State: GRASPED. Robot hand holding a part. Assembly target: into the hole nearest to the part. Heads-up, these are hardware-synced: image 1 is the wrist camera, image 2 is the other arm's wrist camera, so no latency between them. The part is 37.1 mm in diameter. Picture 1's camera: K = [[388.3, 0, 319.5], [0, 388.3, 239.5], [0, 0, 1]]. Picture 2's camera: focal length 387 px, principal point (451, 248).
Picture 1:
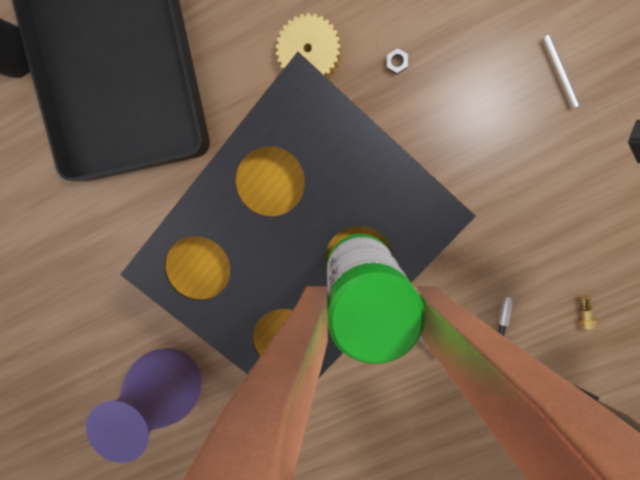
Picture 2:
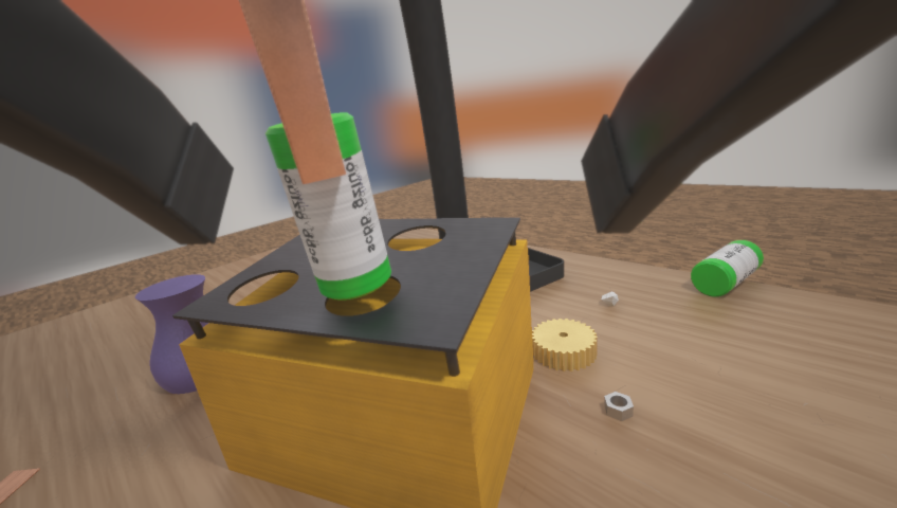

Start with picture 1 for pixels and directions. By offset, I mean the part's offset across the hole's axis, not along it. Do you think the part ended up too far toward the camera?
No
